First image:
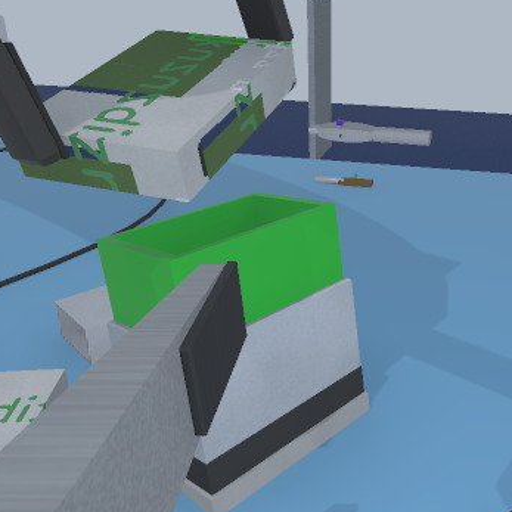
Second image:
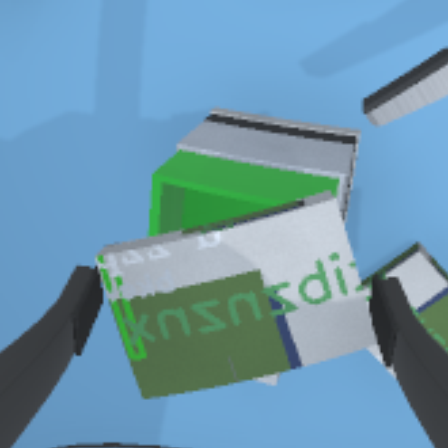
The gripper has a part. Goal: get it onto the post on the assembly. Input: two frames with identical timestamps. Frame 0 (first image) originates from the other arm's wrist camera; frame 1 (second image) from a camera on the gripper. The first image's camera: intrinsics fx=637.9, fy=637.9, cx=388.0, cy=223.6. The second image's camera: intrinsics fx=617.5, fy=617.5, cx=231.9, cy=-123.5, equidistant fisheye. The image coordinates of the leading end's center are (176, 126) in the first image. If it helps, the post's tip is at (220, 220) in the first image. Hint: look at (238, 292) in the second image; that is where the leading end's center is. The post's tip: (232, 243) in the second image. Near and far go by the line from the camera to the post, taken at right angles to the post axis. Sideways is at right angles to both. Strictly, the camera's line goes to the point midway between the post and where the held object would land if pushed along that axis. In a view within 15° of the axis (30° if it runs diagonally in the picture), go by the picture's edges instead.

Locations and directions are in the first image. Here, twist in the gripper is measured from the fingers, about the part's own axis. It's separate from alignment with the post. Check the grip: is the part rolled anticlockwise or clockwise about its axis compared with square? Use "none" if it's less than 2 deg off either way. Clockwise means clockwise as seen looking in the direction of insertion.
anticlockwise
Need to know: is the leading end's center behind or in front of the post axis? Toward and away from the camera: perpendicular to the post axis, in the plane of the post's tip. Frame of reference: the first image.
in front
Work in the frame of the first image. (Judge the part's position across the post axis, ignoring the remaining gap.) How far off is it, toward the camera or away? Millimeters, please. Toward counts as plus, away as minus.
+6.3 mm
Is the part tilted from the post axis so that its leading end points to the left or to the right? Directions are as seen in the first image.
right
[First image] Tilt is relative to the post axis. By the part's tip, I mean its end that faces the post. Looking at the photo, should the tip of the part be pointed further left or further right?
It should be pointed further left.
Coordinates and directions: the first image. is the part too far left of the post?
yes
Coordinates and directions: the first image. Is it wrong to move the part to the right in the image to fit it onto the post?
No
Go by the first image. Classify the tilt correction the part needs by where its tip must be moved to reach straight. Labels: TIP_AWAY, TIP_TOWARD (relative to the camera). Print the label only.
TIP_TOWARD
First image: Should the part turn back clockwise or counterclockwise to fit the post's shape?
clockwise
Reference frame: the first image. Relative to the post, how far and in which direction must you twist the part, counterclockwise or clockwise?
Twist it 24° clockwise.
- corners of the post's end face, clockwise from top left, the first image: (96, 239), (257, 192), (335, 203), (169, 261)
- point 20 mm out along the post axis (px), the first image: (208, 146)
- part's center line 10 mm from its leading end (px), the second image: (237, 305)
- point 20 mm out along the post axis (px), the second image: (210, 276)
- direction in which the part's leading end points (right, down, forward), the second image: [0.02, 0.34, 0.94]
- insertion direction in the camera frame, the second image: [0.28, 0.09, 0.96]
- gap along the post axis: 26.6 mm
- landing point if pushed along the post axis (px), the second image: (263, 245)
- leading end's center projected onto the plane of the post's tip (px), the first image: (195, 230)
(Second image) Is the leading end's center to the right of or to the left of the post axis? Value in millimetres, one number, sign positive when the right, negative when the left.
+8.1
